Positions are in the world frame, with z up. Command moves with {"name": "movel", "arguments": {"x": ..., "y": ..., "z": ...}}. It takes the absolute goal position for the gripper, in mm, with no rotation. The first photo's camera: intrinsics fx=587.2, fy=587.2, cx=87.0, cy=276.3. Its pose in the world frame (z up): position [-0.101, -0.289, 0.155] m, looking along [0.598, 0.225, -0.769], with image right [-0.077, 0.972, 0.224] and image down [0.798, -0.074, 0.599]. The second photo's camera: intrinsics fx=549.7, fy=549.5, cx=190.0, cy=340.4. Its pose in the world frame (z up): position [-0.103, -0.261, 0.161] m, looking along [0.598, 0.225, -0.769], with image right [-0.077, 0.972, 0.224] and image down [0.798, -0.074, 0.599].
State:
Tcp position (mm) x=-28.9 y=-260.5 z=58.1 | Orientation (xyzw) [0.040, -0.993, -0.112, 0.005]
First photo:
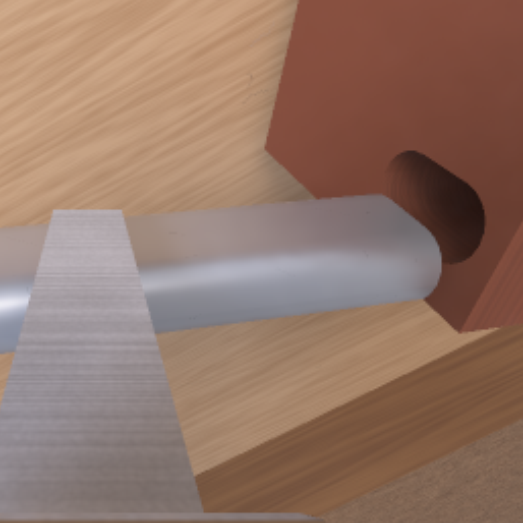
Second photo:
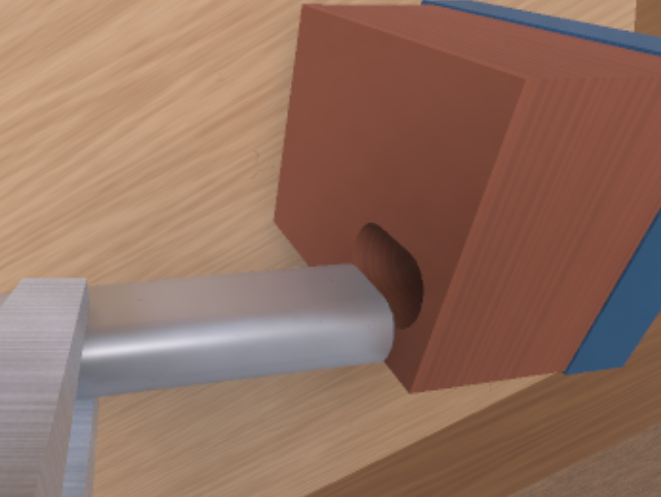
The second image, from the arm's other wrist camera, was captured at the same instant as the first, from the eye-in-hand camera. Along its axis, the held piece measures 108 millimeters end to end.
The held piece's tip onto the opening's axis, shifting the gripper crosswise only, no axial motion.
{"name": "movel", "arguments": {"x": -41.0, "y": -261.1, "z": 61.2}}
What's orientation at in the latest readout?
[0.040, -0.993, -0.112, 0.005]
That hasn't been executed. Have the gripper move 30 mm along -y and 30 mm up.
{"name": "movel", "arguments": {"x": -28.9, "y": -290.5, "z": 88.1}}
